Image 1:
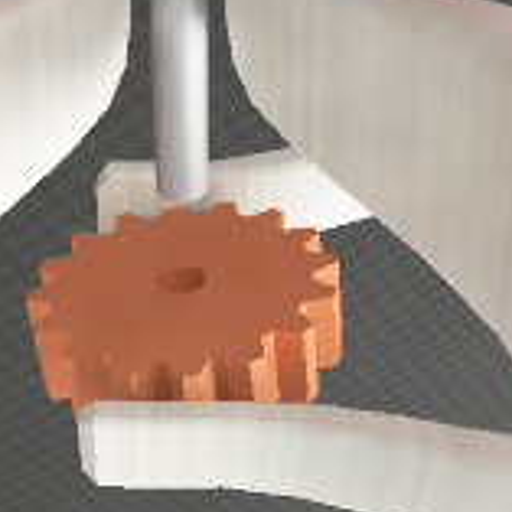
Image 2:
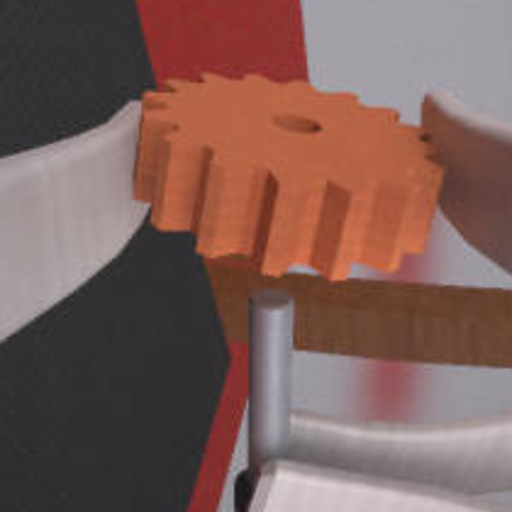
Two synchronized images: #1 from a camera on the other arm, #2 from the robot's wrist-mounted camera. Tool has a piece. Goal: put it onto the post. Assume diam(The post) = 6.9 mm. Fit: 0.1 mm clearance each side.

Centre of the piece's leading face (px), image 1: (181, 279)
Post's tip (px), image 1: (182, 189)
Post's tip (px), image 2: (271, 297)
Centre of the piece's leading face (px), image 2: (281, 200)
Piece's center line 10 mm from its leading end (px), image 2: (293, 138)
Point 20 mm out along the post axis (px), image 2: (273, 173)
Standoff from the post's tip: 1.57 cm
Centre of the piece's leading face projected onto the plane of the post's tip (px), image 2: (279, 296)
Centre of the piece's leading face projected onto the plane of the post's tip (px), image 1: (179, 195)
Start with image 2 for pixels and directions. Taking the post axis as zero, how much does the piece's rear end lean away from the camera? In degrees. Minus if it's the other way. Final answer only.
-6
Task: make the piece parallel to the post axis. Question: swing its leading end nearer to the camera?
Yes
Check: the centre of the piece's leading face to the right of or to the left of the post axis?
Right
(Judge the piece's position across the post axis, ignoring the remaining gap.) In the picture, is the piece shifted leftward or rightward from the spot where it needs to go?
It's shifted rightward.
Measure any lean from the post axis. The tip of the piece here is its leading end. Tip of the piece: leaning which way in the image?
Left
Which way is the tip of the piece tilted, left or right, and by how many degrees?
Left, 9 degrees
